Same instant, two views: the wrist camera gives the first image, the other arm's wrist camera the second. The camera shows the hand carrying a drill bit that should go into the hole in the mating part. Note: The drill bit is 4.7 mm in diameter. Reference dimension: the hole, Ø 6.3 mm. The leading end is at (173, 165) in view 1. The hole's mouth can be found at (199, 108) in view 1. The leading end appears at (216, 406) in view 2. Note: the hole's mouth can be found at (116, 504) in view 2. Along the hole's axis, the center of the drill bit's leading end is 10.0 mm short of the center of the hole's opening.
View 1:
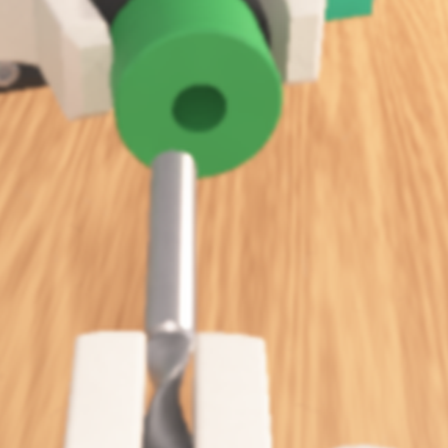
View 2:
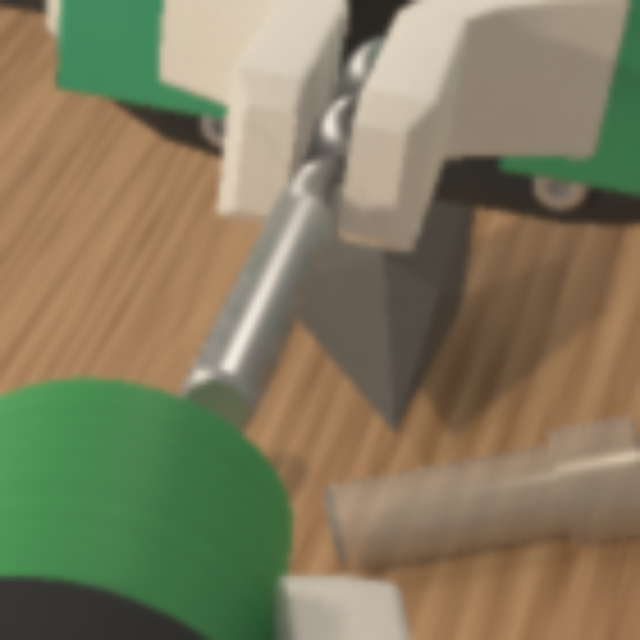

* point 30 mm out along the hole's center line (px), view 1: (245, 269)
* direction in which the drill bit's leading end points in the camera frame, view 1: [0.01, -0.68, 0.74]
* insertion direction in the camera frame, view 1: [-0.12, -0.56, 0.82]
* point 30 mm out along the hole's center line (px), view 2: (196, 186)
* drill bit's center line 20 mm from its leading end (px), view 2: (289, 249)
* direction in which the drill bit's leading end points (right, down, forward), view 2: [-0.33, 0.50, -0.80]
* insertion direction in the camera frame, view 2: [-0.21, 0.64, -0.74]
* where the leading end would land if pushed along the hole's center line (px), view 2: (191, 530)
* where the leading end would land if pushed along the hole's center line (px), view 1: (162, 119)

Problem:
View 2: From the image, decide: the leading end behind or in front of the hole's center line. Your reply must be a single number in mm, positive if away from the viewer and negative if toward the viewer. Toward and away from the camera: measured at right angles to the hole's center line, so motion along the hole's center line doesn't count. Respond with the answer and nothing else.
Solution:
+1

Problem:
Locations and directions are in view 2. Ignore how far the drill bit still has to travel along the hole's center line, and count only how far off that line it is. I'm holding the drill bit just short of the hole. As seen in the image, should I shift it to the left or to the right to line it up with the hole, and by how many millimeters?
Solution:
To the left, 4 mm

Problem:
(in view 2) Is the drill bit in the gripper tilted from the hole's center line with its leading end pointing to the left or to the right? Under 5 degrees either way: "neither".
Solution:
left

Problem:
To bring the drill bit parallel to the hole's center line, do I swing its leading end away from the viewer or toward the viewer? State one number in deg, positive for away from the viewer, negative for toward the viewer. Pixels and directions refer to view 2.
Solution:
+8
